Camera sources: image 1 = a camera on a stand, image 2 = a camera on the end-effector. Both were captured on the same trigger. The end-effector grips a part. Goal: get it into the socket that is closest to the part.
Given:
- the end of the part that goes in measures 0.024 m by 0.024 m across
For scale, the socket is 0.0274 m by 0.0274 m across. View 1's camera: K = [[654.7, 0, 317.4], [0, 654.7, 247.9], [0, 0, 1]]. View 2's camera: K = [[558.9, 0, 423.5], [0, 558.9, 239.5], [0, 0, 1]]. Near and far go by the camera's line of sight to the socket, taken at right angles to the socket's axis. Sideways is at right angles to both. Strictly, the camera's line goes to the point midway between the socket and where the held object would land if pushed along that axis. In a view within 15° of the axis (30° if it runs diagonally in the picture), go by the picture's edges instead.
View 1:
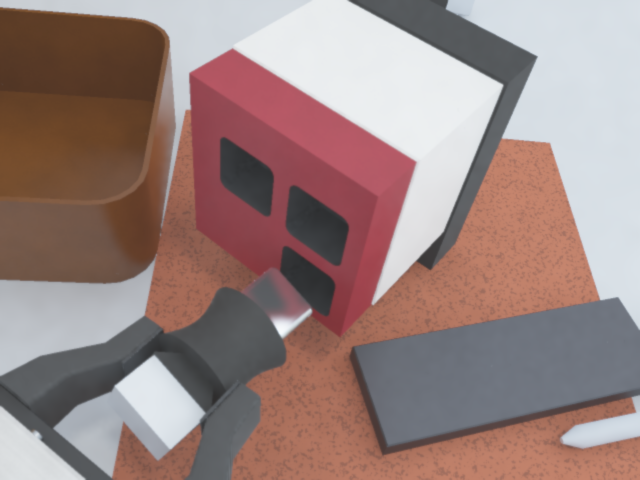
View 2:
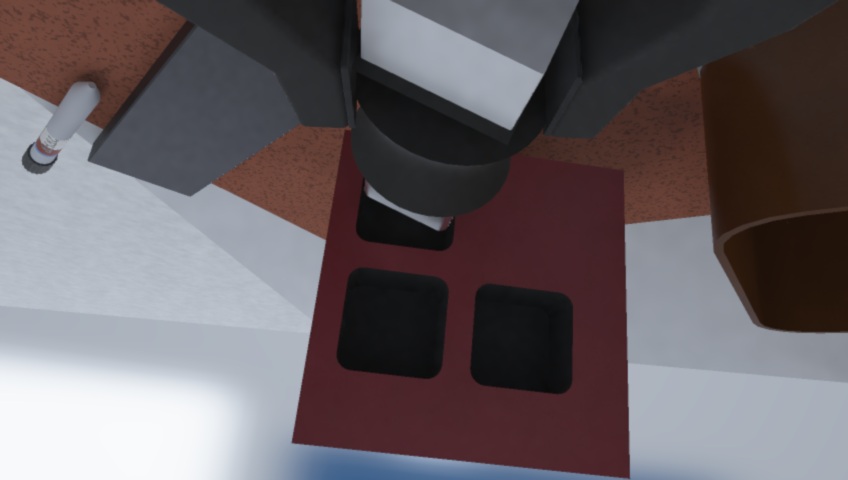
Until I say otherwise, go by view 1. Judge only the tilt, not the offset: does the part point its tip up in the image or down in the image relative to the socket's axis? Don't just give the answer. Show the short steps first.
Tip at [283, 298]
50 mm back along its center line: [191, 377]
If it were straight, that would be at [192, 382]
The difference has a component of 4.0 px up in the image
At about 2.79 px/mm, that's 4.0 / 2.79 = 1.4 mm
Its rear end leans asin(1.4 / 50) = 2° that way, so its tip points down in the image
Final answer: down

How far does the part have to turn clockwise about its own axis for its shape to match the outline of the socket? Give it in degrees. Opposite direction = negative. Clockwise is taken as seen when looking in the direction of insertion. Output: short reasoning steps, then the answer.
Across its tip, its midline runs from [264, 277] to [302, 319]
Matched to the socket, that would run from [262, 282] to [305, 315]
So it's rolled about 19° clockwise
Final answer: -19

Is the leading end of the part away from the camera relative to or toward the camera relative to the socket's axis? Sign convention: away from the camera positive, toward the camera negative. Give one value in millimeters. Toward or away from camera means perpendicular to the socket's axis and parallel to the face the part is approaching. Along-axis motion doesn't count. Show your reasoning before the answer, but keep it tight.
View 1: tip at [283, 298], socket at [306, 281]
View 2: tip at [422, 177], socket at [408, 201]
Let g be the gap along the axis, d the offset away from view 1's camera, and s the offset downward in view 1
s ≈ -1.2 mm
In view 1 it looks 11.0 mm out along the axis: 0.87 g + 0.5 d = 11.0
In view 2 it looks 7.0 mm out along the axis: 0.4 g + 0.88 d + 0.25 s = 7.0
Solving: g = 10.7 mm, d = 3.4 mm
Final answer: +3.4

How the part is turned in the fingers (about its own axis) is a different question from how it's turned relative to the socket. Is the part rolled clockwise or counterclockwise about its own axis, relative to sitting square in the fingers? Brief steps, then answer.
Across its tip, its midline runs from [264, 277] to [302, 319]
Square in the fingers, that would run from [262, 283] to [305, 313]
So it's rolled about 24° clockwise
Final answer: clockwise

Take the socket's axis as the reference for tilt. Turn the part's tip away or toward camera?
toward

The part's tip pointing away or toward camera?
away
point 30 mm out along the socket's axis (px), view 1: [255, 328]
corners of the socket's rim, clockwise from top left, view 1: [283, 242], [337, 281], [328, 319], [278, 282]
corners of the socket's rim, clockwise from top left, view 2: [367, 151], [460, 164], [452, 252], [353, 239]
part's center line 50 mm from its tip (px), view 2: [453, 73]
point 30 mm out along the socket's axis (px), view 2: [420, 150]
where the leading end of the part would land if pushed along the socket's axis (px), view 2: [417, 193]
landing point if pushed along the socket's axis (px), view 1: [301, 282]

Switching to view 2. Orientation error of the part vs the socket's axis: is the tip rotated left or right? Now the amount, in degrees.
left, 1°
